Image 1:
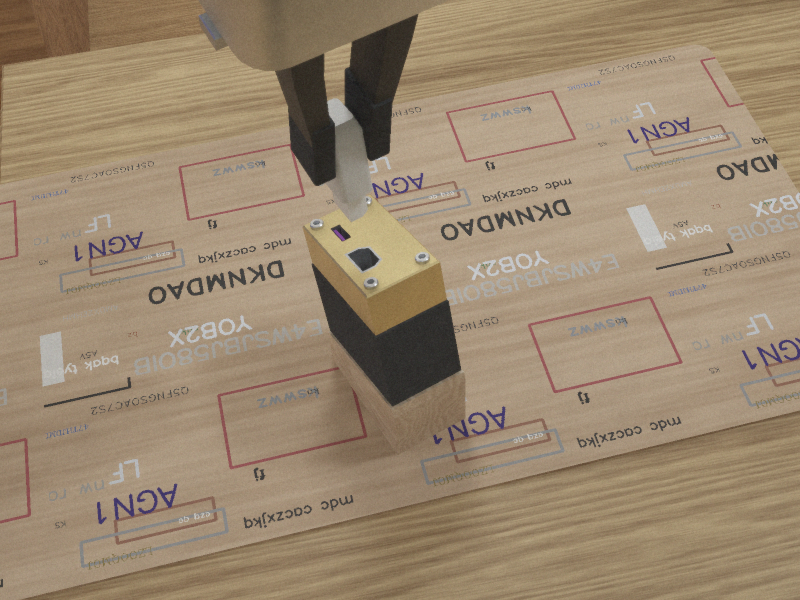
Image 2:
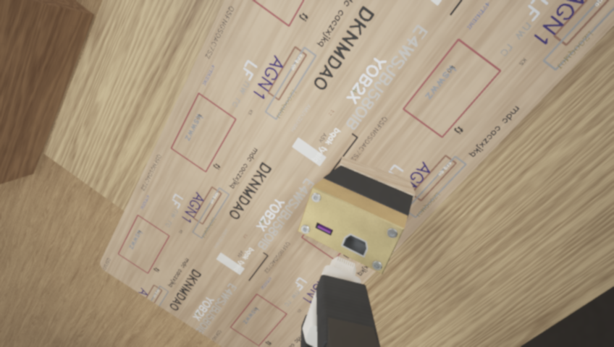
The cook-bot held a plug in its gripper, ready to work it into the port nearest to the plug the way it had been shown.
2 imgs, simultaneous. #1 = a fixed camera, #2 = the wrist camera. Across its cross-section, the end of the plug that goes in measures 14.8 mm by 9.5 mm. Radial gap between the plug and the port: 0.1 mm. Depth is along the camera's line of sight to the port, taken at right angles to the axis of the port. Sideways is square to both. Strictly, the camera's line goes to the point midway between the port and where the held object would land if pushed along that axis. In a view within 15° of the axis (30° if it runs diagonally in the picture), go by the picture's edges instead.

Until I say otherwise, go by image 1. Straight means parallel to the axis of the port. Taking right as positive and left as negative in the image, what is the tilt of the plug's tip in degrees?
-2°

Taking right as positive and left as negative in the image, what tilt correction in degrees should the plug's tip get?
2°

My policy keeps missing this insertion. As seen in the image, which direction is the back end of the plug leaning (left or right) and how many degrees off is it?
Right, 2 degrees

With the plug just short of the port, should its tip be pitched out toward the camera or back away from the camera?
Out toward the camera
